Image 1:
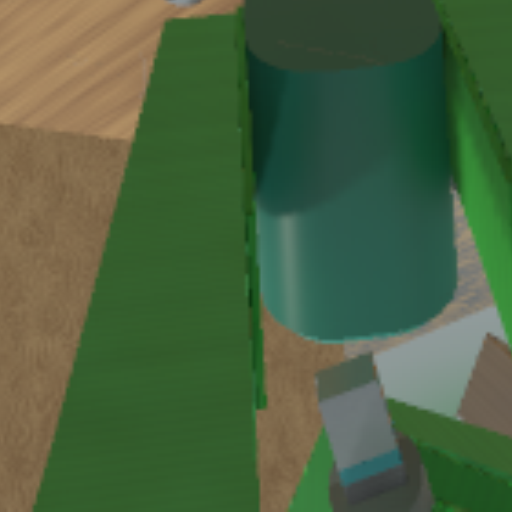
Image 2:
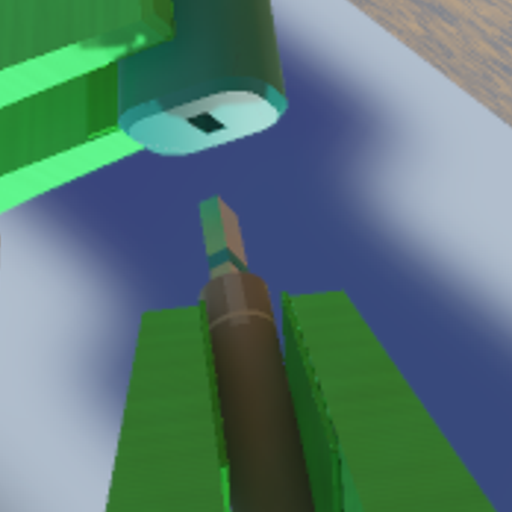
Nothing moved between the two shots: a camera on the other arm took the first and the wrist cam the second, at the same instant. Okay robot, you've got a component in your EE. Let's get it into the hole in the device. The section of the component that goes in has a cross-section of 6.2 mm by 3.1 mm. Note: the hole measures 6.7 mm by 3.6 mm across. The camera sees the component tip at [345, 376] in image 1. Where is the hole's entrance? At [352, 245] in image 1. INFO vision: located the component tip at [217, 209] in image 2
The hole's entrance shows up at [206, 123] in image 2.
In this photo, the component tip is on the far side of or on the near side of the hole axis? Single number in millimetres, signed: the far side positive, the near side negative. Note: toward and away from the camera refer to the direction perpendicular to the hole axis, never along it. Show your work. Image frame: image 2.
Image 2: leading end at [217, 209], hole at [206, 123]
Image 1: leading end at [345, 376], hole at [352, 245]
Let g be the gap along the axis, d the offset away from image 2's camera, and s the offset to the right in image 2
s ≈ 0.5 mm
In image 2 it looks 11.9 mm out along the axis: 0.91 g + 0.41 d = 11.9
In image 1 it looks -1.5 mm across the axis (right is positive): -0.85 d - 0.52 s = -1.5
Solving: g = 12.4 mm, d = 1.5 mm
So: 1.5
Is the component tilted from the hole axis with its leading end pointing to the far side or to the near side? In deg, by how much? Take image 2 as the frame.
16° to the far side
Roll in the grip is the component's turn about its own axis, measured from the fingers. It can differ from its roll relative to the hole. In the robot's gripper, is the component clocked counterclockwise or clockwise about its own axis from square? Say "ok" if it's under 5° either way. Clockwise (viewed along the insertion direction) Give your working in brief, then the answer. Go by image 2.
Across its leading end, its midline runs from [208, 213] to [227, 204]
Square in the fingers, that would run from [207, 210] to [228, 207]
So it's rolled about 28° counterclockwise
So: counterclockwise
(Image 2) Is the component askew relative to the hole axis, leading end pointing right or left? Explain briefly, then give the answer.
Leading end at [217, 209]
30 mm back along its center line: [260, 438]
If it were straight, that would be at [241, 464]
The difference has a component of 20.2 px right
At about 8.45 px/mm, that's 20.2 / 8.45 = 2.4 mm
Its back end leans asin(2.4 / 30) = 5° that way, so its leading end points left
So: left
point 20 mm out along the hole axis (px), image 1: [364, 452]
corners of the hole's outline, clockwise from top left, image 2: [185, 119], [206, 112], [226, 127], [206, 134]
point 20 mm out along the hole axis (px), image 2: [219, 262]
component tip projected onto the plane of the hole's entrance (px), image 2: [210, 127]
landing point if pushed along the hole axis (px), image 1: [337, 248]
